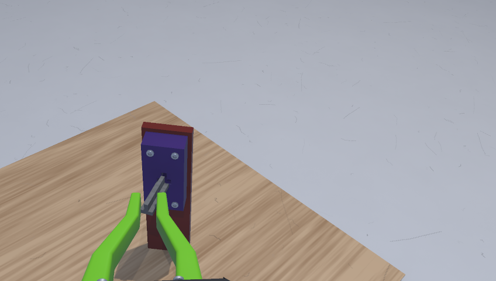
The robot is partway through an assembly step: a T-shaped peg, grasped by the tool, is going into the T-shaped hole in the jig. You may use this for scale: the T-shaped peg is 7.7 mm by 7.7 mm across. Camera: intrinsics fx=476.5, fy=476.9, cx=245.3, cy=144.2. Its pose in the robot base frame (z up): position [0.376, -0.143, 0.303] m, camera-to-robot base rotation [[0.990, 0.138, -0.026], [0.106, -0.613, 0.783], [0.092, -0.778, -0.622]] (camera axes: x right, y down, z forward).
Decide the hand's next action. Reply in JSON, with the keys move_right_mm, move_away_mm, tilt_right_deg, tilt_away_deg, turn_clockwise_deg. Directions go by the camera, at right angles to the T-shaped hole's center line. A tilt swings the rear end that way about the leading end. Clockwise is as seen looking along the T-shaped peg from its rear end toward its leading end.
{"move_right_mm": 0.2, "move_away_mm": 1.0, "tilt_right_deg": 10, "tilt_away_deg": -2, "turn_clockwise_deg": 0}
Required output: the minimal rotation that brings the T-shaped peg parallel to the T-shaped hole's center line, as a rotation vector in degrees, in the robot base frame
[1, 0, 10]
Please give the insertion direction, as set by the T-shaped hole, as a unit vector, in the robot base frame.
[-0.04, 1.00, 0.00]
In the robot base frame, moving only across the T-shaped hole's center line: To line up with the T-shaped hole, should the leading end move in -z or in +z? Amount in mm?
1.0 mm -z
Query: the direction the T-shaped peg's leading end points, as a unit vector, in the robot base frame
[0.14, 0.99, -0.01]
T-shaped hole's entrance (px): [163, 178]
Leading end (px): [162, 180]
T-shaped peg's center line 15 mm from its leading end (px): [153, 197]
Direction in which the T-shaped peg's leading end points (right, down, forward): [0.24, -0.58, 0.78]
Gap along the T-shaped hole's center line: 3.4 mm
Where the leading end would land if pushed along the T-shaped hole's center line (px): [164, 177]
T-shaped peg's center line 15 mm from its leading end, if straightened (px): [157, 198]
